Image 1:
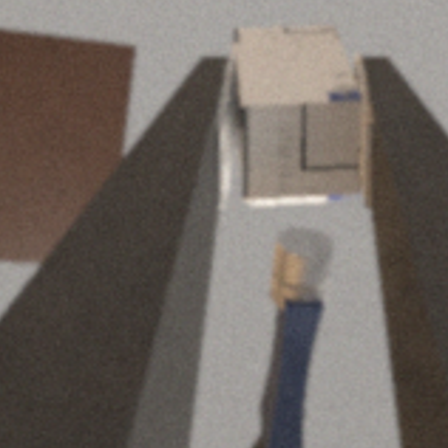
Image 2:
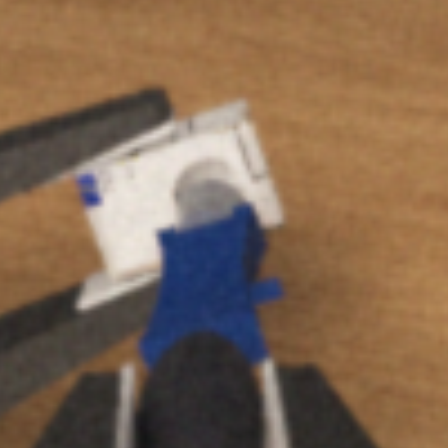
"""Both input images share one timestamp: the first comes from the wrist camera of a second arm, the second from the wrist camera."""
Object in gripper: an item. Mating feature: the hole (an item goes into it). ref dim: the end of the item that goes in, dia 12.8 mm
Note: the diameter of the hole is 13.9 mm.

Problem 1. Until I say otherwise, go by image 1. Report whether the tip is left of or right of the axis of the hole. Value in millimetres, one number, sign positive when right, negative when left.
3.2

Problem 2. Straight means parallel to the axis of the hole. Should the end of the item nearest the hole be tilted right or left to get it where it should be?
left

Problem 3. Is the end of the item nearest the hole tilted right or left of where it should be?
right

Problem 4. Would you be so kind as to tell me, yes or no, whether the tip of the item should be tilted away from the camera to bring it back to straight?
No

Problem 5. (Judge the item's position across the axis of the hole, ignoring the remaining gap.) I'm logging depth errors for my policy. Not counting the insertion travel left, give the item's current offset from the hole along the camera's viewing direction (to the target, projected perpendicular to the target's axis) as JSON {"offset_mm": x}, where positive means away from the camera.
{"offset_mm": 1.4}
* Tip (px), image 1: x=305, y=242
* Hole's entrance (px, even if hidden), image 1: x=291, y=144
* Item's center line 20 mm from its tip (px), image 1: x=294, y=325
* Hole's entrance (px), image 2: x=209, y=193
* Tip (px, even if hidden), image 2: x=212, y=212
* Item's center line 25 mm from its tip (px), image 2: x=208, y=279
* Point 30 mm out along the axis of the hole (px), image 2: x=213, y=240
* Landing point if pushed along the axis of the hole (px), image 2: x=209, y=175
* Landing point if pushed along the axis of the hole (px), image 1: x=306, y=140

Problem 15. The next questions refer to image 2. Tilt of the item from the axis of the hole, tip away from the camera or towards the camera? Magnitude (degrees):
Towards, 8°

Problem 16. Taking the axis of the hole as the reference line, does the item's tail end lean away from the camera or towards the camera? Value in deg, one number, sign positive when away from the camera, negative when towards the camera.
8
